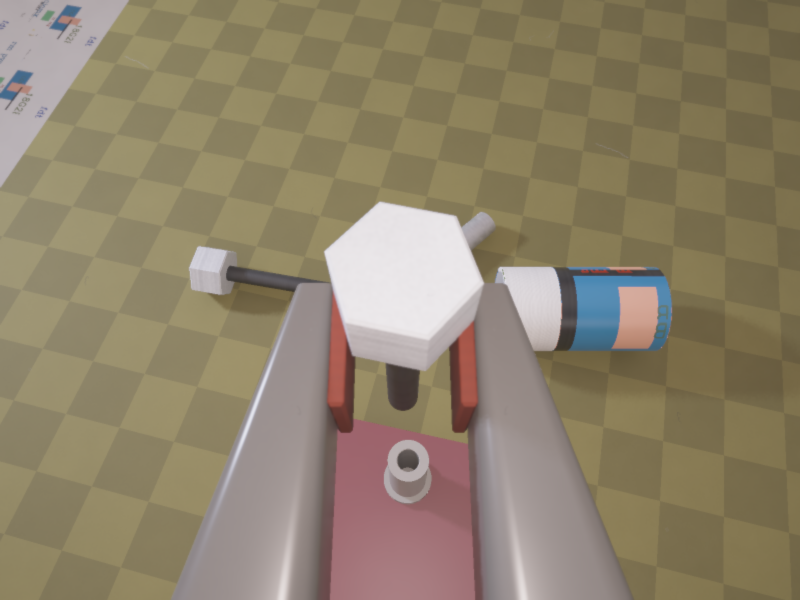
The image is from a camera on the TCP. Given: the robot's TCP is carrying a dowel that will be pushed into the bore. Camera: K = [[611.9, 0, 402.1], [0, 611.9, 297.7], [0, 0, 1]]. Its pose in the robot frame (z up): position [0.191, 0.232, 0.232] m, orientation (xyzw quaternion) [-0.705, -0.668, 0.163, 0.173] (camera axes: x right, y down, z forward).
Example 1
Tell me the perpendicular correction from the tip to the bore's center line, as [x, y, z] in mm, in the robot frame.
[-1.7, 1.9, 0.0]
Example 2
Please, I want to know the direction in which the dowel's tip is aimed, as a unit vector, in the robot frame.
[-0.04, 0.00, -1.00]
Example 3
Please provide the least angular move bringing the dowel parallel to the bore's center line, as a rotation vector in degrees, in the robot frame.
[0, -2, 0]
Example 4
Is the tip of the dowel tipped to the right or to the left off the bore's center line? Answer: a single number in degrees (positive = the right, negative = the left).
0
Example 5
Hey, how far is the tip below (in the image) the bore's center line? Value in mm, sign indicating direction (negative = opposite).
1.8
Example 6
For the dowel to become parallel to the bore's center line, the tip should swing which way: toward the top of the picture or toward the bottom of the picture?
Down
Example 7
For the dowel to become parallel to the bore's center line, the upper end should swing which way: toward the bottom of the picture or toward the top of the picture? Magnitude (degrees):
2° up
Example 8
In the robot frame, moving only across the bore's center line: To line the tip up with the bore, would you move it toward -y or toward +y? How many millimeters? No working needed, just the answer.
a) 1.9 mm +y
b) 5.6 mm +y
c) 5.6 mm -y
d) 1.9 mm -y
a
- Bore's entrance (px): [408, 460]
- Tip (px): [402, 396]
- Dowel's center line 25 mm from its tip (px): [403, 358]
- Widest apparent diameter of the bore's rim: 22 px
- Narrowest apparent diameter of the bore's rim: 22 px
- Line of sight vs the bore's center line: 13°
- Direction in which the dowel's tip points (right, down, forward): [0.00, 0.42, 0.91]
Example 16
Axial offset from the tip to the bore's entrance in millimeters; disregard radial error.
Unclear from nearly end-on: roughly 59 to 80 mm. A side view would settle it.
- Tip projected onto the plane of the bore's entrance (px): [402, 466]
